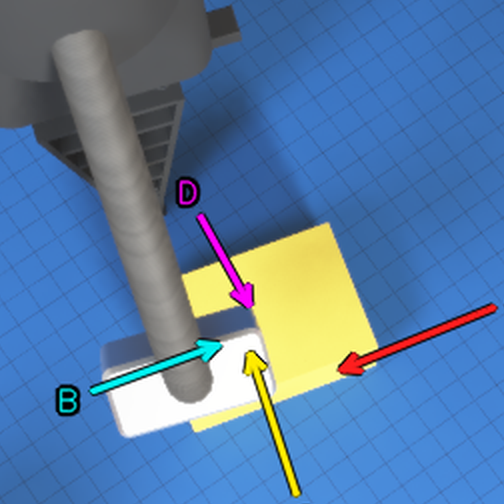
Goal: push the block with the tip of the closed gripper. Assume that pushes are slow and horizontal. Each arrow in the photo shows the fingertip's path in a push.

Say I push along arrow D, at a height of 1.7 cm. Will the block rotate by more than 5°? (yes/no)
no
